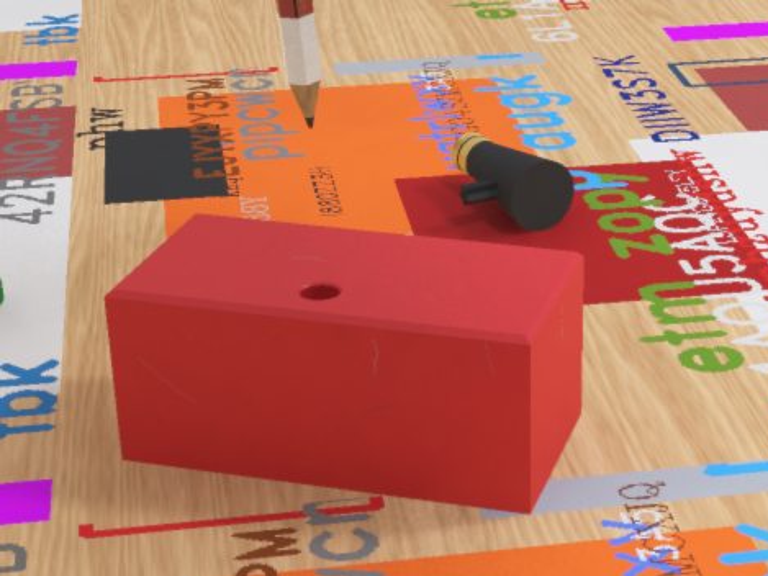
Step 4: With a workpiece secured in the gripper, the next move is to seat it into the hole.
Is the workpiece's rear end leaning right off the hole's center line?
no

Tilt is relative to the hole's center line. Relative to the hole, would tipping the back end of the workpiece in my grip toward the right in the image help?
Yes
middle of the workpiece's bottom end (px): [310, 127]
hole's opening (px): [319, 291]
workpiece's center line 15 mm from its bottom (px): [301, 60]
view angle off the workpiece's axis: 65.8°
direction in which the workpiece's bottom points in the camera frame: [0.06, 0.84, 0.54]
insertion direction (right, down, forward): [0.00, 0.89, 0.46]
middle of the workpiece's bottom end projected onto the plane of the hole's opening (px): [319, 291]
